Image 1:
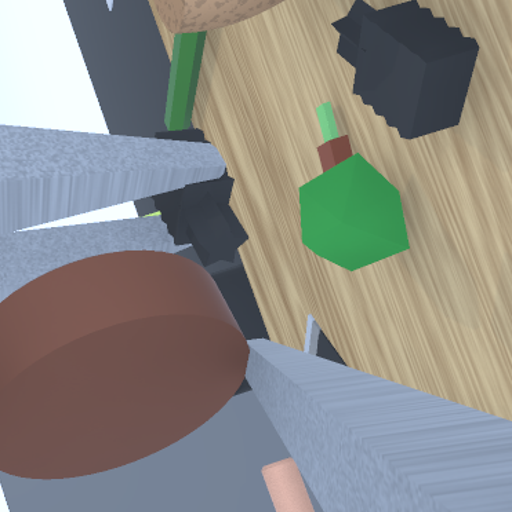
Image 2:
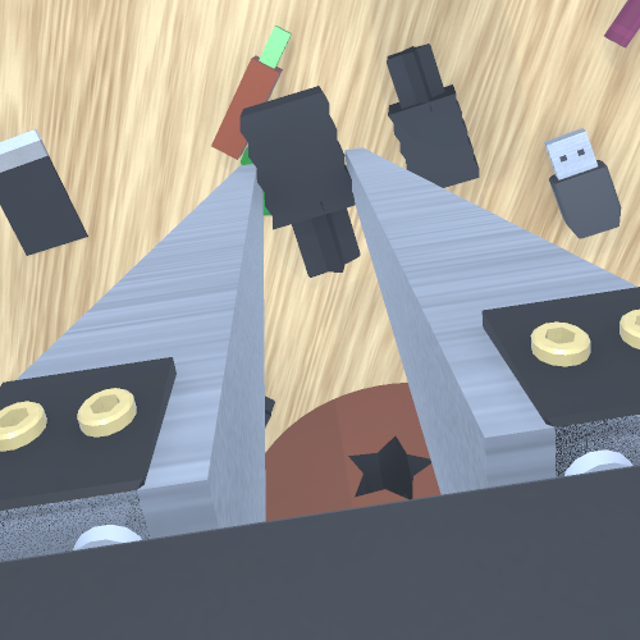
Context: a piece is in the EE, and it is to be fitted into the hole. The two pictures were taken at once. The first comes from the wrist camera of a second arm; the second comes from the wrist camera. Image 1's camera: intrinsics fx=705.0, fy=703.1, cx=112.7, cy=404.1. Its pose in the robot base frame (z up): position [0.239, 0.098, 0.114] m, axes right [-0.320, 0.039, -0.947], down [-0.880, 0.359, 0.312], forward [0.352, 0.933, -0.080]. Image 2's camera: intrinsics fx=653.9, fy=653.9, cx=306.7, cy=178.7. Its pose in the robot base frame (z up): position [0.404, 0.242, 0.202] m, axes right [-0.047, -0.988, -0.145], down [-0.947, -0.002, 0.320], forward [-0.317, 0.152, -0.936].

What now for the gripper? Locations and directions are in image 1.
Swing the piece's tail end 7° towards the camera, pivoting on its tip. Shift the piece 36 mm left and 22 mm towards the camera. Then push it straight in.
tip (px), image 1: (223,248)
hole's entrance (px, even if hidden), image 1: (107,346)
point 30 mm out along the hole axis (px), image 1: (68,253)
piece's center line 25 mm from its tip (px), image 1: (191,192)
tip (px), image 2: (332,264)
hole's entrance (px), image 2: (389,468)
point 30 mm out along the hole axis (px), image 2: (365,337)
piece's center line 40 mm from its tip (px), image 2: (283,109)
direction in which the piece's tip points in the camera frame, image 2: [0.29, 0.93, 0.25]
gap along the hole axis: 25 mm
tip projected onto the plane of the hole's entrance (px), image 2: (348,352)
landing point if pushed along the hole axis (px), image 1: (263,320)
